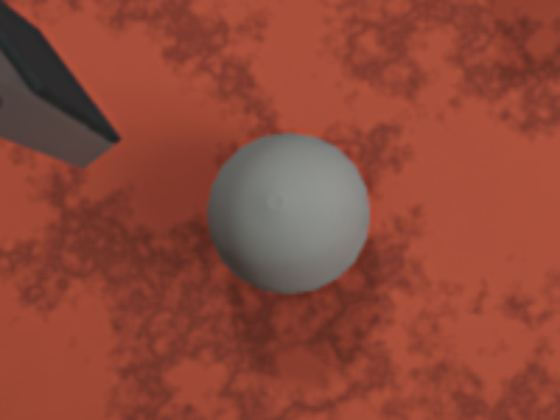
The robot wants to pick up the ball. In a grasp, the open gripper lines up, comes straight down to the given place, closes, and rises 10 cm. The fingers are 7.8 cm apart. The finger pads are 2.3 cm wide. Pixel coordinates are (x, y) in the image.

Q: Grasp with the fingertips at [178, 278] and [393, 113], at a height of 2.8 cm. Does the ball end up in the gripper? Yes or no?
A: Yes
